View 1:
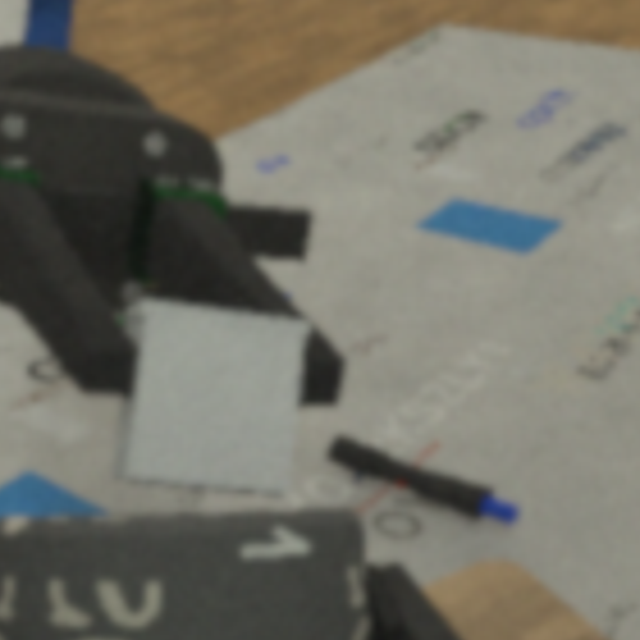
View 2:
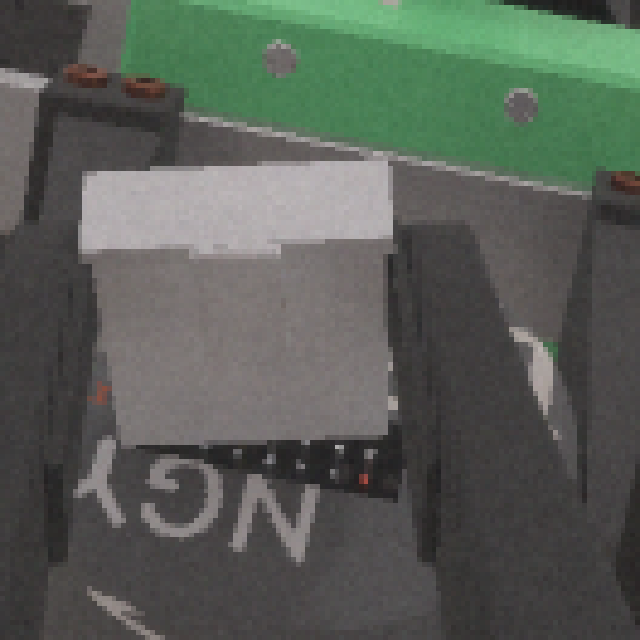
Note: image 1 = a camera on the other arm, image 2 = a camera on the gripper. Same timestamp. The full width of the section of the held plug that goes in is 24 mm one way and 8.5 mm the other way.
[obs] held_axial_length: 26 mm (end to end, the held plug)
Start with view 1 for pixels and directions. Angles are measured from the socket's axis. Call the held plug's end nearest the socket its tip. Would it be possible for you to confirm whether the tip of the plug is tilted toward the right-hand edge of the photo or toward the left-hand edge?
It is tilted toward the left-hand edge.
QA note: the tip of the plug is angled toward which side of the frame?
Left
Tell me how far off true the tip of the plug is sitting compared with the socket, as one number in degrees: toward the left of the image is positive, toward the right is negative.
8°
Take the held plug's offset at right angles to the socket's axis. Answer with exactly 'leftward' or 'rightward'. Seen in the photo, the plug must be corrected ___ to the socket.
leftward
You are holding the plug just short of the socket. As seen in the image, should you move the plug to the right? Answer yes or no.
No
